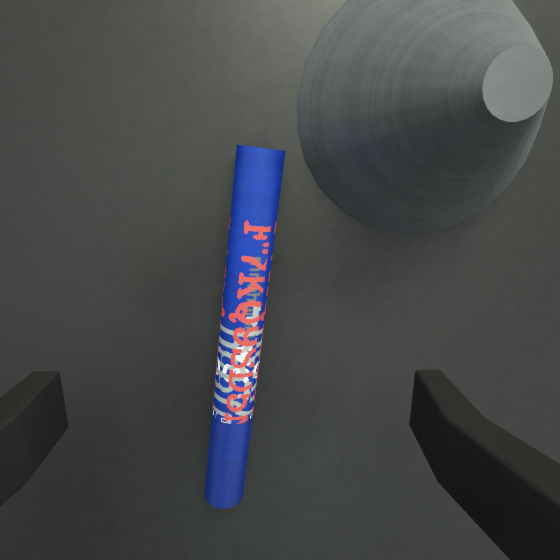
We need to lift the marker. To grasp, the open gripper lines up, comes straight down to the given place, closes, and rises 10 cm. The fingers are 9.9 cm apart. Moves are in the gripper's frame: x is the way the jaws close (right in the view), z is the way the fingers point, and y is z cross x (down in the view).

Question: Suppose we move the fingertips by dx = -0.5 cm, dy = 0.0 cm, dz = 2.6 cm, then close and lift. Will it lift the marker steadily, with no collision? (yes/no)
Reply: no

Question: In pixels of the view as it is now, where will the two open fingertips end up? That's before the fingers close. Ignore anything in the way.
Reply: (87, 357) and (375, 357)

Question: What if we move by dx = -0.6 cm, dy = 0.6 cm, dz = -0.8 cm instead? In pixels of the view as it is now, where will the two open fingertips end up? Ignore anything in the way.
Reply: (31, 436) and (397, 435)

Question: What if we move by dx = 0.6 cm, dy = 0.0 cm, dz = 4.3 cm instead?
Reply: (132, 337) and (392, 336)

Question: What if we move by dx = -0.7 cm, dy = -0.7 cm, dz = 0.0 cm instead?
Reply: (37, 379) and (391, 378)

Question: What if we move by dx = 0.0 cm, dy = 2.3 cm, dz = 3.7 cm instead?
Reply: (119, 397) and (376, 396)

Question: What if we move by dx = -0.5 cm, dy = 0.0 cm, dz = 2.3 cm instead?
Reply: (82, 361) and (376, 360)

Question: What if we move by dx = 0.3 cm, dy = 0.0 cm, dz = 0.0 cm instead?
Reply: (74, 400) and (421, 398)
